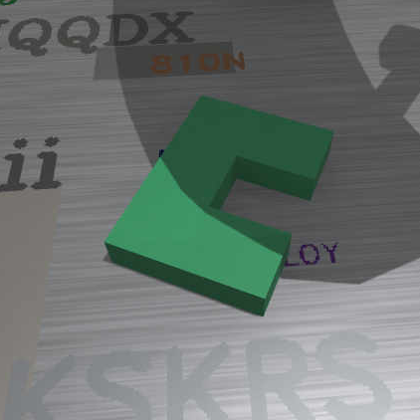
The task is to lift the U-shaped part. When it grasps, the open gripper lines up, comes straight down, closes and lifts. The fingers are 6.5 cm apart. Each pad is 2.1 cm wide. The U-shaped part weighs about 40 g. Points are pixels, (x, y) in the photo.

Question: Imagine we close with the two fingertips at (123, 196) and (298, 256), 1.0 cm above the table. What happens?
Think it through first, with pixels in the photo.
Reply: Way in: clear.
The fingers overlap it by 0.3 cm from their tips.
Width at the pads: 5.5 cm
Once gripped, the pads press on it head-on.
Weight: about 40 g
Center of mass: (221, 191), 1.9 cm horizontally from the middle of where it's gripped
The pads can hold that.
Answer: It's held firmly, and lifts cleanly.
